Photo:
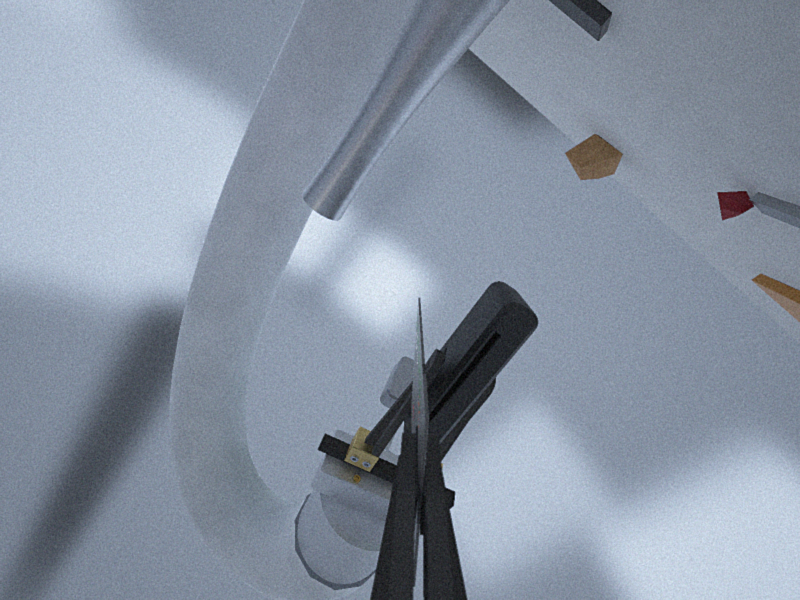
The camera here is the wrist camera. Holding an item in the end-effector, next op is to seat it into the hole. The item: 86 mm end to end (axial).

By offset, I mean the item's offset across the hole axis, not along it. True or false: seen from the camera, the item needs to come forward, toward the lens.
False
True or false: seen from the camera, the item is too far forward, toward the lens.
True
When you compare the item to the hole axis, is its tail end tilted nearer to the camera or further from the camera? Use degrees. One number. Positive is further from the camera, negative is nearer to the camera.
+0.7
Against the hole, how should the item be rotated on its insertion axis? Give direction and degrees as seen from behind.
Clockwise 30.5°
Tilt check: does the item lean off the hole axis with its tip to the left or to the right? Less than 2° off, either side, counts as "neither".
neither
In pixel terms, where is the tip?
(415, 354)
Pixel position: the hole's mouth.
(460, 380)
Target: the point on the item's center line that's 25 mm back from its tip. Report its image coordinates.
(416, 383)
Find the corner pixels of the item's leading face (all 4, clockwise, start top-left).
(418, 300), (420, 300), (413, 403), (411, 403)
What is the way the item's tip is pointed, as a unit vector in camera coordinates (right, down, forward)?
[0.02, -0.32, 0.95]
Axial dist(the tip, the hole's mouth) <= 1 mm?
Yes
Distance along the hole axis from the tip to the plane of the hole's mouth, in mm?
0.4 mm
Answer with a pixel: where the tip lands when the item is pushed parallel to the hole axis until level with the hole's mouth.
(415, 353)
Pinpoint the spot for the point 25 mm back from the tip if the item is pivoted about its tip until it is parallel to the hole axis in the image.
(415, 382)
